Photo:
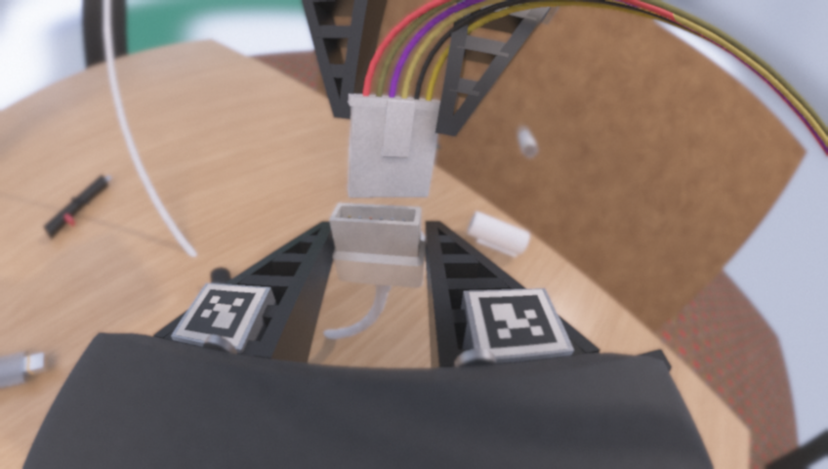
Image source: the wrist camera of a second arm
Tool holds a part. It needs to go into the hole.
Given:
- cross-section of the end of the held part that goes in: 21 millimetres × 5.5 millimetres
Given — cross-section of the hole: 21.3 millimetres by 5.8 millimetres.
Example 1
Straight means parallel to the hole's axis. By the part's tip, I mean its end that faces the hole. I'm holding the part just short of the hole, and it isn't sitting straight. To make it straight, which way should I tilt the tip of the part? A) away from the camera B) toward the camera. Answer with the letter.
A
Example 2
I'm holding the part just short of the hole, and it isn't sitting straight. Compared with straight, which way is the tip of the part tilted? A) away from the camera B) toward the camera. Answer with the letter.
B
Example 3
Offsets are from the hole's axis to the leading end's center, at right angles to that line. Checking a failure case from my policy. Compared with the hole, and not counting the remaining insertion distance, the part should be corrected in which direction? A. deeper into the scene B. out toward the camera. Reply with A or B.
B
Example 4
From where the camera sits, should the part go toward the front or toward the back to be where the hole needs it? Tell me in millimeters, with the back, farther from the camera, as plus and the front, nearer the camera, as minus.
-1.8 mm
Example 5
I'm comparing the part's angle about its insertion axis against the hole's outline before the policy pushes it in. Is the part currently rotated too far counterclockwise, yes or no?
Yes.
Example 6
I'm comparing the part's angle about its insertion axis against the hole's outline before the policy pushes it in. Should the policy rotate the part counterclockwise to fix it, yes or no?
No.
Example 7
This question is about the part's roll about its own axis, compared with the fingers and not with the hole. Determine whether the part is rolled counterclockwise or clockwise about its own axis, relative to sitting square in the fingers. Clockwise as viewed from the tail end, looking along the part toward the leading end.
Counterclockwise
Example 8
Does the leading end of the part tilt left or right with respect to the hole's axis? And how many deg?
9 degrees left
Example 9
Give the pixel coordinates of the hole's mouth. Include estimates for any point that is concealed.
(375,213)
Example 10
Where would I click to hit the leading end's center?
(387,193)
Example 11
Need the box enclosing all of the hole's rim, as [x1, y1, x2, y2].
[334, 205, 416, 222]
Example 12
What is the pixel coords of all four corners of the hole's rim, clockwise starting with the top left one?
(340,205), (416,209), (414,222), (334,217)
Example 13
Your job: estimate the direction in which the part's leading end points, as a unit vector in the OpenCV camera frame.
[-0.12, 0.84, 0.53]
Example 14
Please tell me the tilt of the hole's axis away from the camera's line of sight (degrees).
55
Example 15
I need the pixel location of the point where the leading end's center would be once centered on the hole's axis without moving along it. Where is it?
(373,198)
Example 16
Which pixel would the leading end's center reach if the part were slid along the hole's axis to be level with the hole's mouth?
(388,208)
